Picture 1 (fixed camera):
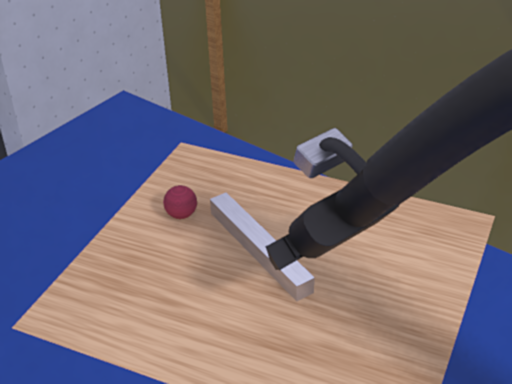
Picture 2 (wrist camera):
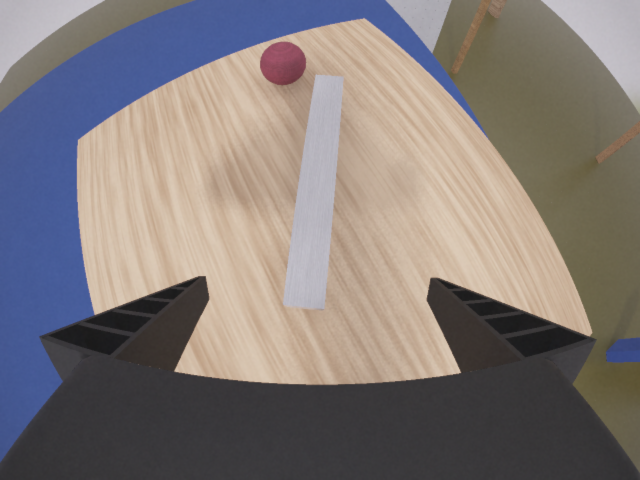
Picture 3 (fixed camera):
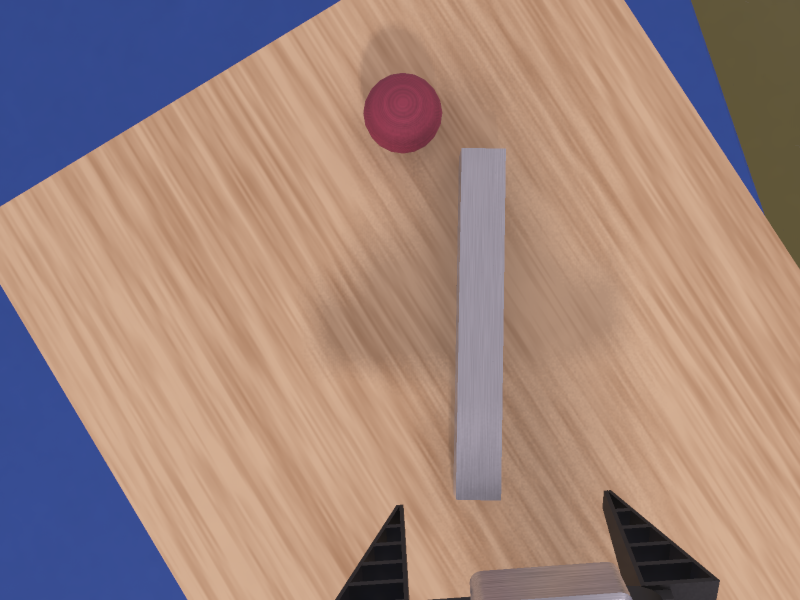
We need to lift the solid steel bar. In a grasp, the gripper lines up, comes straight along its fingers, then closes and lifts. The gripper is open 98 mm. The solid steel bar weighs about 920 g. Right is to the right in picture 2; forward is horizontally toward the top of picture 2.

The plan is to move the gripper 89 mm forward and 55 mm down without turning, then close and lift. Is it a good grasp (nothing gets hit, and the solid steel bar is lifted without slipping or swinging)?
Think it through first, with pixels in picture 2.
Open fingertips: (250, 173) and (386, 174)
Their height above the table: 19 mm
Way in: clear.
The fingers overlap it by 11 mm from their tips.
Width at the pads: 25 mm
Once gripped, the pads press on it about 5° from head-on.
Weight: about 920 g
Center of mass: (319, 172)
The pads can hold that.
Answer: Yes

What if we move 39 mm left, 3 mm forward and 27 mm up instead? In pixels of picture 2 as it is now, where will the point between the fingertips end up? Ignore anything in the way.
(207, 271)

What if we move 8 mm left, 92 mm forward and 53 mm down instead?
(306, 167)

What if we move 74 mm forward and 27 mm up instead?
(318, 107)

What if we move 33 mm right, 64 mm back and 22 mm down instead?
(383, 416)

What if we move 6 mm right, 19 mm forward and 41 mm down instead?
(328, 266)

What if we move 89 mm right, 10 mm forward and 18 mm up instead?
(517, 256)

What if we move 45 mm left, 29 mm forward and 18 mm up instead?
(206, 211)
